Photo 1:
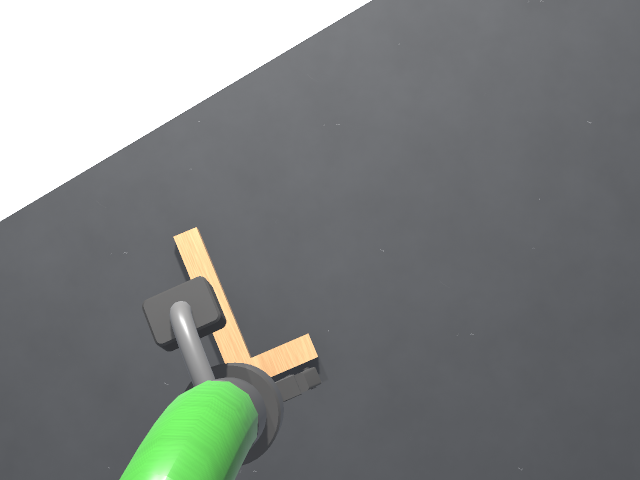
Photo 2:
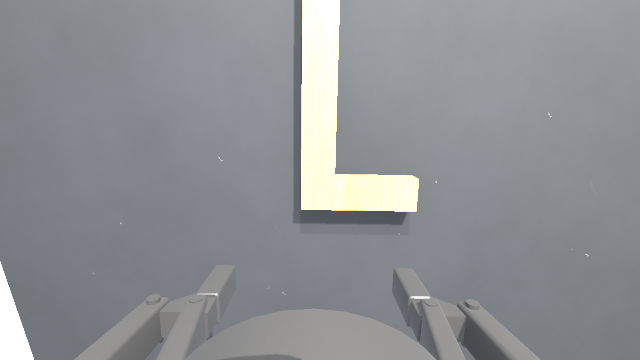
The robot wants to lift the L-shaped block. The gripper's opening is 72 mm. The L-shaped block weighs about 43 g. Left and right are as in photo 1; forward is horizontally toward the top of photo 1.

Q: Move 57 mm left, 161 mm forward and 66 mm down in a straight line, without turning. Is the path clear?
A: Yes.
